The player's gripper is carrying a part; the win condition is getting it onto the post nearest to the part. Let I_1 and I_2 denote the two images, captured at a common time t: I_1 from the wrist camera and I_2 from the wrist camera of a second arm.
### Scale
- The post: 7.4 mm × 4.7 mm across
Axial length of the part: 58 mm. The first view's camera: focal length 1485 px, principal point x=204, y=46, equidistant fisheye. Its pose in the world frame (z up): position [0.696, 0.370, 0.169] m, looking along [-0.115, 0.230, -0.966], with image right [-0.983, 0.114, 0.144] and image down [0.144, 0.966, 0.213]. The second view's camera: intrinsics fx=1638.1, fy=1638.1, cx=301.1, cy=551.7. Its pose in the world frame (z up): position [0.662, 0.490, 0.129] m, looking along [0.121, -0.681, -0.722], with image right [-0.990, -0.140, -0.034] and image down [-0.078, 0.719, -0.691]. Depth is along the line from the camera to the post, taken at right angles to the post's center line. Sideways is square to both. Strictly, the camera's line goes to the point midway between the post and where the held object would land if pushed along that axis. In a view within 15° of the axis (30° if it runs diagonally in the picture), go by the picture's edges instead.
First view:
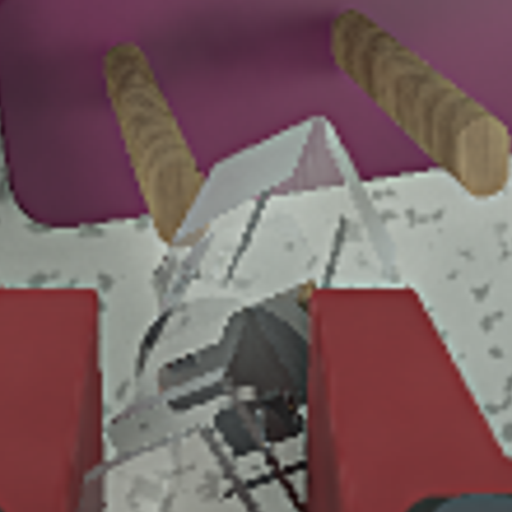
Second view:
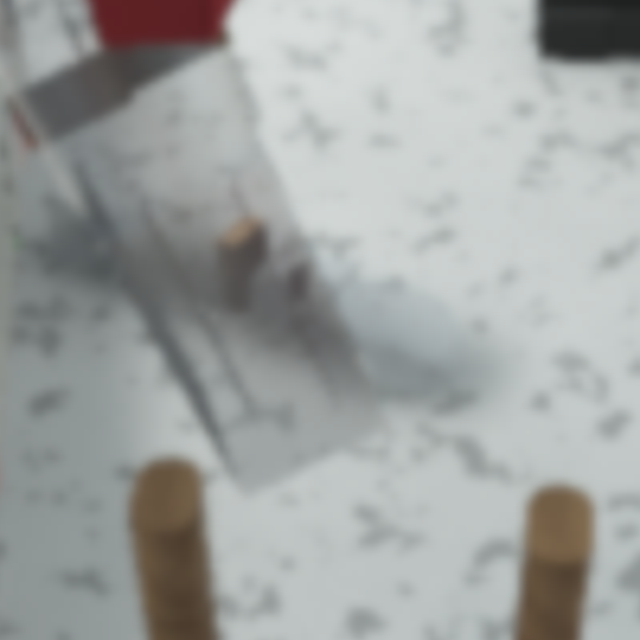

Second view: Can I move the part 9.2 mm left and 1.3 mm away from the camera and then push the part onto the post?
No. Swing the part's tail end 19.4° right and 3.5° towards the camera, pivoting on its leading end. Roll it 22.6° clockwise, as seen from its tail end. Then make that move, and slide it straight on.

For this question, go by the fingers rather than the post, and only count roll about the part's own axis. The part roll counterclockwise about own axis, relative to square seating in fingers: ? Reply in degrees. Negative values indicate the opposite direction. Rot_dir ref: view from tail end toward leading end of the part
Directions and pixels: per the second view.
29.3
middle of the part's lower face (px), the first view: x=305, y=209
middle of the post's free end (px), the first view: x=180, y=207
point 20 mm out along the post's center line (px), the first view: x=216, y=295
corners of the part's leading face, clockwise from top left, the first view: x=209, y=165, x=324, y=111, x=400, y=252, x=286, y=301
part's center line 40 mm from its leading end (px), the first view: x=210, y=475
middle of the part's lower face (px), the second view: x=295, y=407
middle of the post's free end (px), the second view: x=164, y=492
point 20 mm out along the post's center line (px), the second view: x=133, y=252
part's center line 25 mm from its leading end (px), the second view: x=126, y=79
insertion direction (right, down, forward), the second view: [0.03, 0.69, 0.72]
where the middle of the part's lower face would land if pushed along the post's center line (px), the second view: x=299, y=493
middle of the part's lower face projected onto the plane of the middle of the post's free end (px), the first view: x=286, y=180
